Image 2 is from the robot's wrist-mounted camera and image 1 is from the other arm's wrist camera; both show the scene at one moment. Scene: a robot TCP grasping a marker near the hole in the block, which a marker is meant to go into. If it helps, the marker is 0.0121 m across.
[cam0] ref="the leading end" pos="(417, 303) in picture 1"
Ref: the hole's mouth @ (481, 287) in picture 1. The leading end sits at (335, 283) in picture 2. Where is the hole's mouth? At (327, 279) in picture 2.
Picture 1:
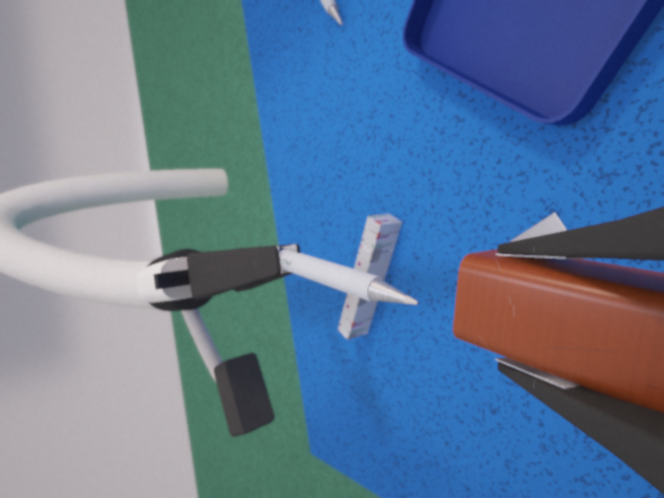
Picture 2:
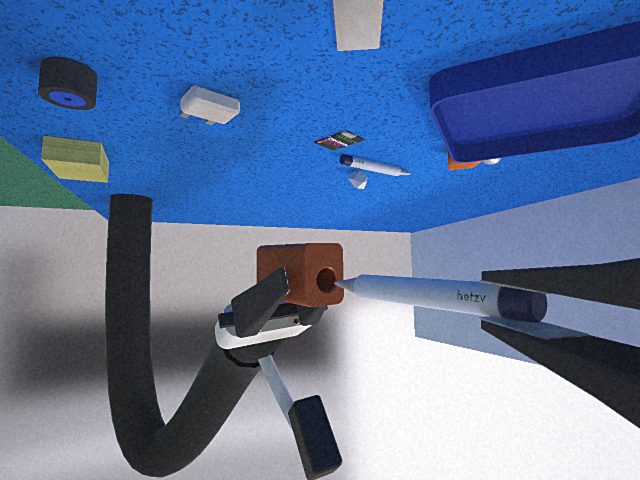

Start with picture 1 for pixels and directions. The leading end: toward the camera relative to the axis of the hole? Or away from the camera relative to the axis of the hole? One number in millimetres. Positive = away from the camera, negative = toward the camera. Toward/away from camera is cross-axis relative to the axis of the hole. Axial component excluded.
5

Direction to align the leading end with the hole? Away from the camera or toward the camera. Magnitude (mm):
toward, 5 mm

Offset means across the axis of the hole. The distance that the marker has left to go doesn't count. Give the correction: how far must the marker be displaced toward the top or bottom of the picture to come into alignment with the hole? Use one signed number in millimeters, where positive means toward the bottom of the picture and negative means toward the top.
-13 mm

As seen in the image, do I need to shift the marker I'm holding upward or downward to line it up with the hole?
upward

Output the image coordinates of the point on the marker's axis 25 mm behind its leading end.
(374, 288)

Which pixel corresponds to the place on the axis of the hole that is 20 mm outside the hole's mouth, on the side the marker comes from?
(434, 275)

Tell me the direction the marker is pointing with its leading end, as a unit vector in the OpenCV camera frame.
[0.66, 0.15, -0.74]

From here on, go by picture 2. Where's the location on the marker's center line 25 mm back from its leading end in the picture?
(364, 286)

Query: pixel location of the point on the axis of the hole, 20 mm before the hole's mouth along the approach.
(346, 281)

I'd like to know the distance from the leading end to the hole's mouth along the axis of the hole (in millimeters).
27 mm

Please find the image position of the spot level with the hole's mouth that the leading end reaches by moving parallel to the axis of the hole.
(309, 280)

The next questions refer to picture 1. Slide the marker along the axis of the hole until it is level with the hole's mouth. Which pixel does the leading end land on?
(477, 323)

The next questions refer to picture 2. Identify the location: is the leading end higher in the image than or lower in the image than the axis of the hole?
lower

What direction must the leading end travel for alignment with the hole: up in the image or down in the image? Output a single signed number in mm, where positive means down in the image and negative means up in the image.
-1
